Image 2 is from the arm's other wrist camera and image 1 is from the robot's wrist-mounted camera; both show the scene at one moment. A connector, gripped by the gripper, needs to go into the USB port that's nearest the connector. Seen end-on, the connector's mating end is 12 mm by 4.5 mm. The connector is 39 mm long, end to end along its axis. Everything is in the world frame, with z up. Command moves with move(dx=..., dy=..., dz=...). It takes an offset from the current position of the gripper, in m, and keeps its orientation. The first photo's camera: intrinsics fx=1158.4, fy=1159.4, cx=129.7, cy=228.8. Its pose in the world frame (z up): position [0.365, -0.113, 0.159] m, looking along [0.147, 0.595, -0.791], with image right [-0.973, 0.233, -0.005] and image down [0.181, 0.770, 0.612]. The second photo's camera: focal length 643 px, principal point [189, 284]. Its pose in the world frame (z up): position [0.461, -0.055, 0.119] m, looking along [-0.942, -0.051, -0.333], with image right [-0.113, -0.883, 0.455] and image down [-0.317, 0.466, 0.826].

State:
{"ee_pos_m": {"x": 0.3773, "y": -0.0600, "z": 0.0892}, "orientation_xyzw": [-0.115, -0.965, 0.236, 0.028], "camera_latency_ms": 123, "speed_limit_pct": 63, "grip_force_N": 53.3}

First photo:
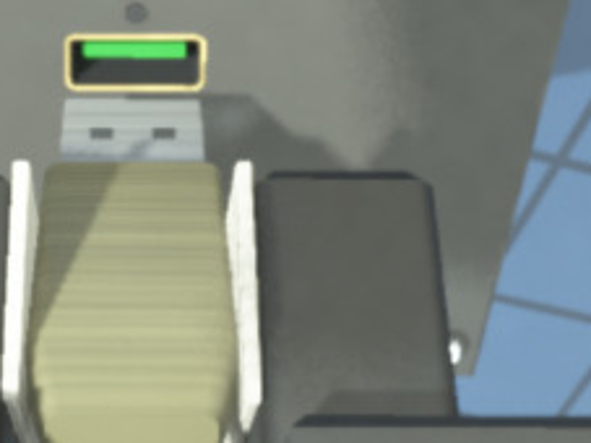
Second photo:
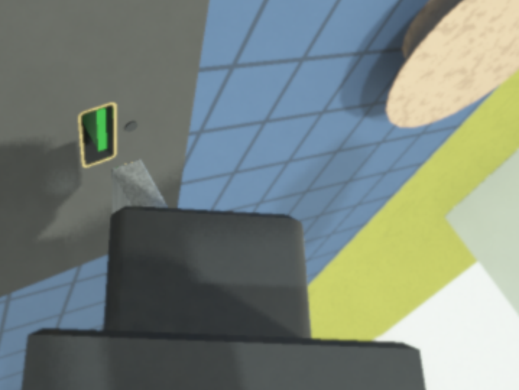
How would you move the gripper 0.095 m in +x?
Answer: move(dx=0.0950, dy=0.0000, dz=0.0000)
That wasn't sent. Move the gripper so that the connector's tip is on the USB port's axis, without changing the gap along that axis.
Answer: move(dx=-0.0002, dy=-0.0001, dz=0.0000)
